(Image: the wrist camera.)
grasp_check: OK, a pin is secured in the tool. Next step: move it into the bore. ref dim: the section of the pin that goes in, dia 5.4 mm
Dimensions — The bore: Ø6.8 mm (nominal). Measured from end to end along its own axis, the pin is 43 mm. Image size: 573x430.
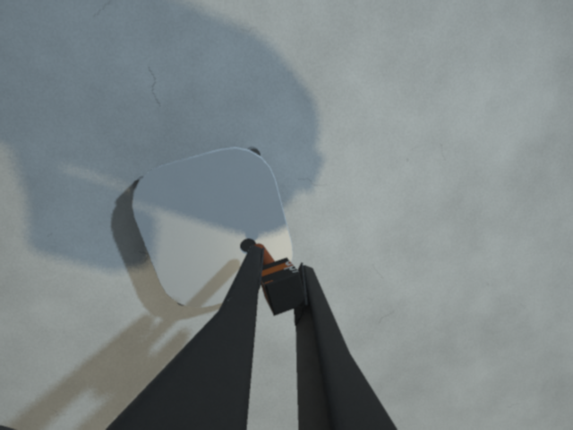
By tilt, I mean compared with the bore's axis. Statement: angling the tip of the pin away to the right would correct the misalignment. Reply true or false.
true
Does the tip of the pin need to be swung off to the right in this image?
Yes.
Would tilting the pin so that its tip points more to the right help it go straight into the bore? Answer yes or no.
yes
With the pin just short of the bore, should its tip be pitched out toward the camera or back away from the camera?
Out toward the camera
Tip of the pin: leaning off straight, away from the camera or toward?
Away
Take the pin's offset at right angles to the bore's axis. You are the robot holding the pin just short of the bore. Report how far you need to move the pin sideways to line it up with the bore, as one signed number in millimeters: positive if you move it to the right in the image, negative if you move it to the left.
-3 mm
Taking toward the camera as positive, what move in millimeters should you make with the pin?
-1 mm
